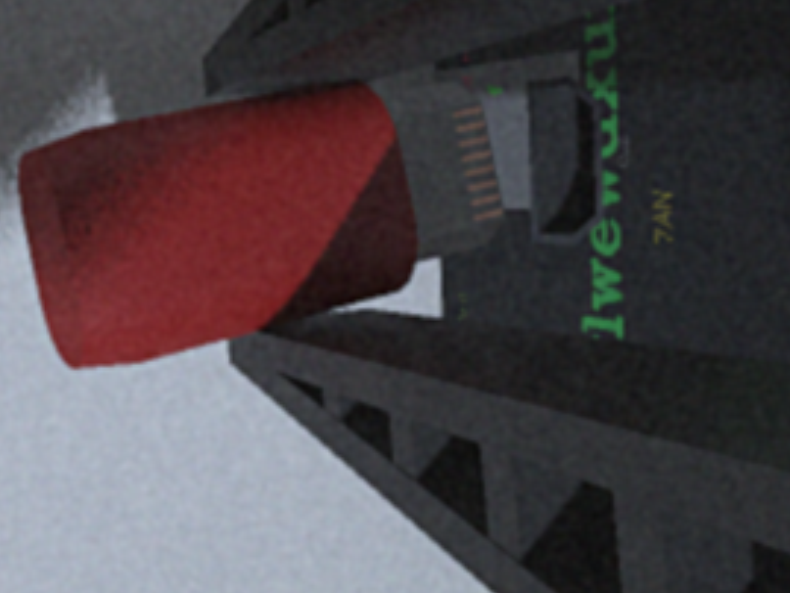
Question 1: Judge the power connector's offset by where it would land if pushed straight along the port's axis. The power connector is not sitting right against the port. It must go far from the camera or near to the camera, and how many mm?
Far from the camera, by 10.4 mm.

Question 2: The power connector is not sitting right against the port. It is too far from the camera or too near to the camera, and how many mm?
Too near to the camera, by 10.4 mm.

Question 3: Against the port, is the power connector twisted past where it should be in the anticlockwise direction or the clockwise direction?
anticlockwise

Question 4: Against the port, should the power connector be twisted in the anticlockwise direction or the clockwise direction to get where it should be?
clockwise

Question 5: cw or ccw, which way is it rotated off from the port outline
ccw

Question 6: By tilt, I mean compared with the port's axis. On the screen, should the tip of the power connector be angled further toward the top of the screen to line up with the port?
No
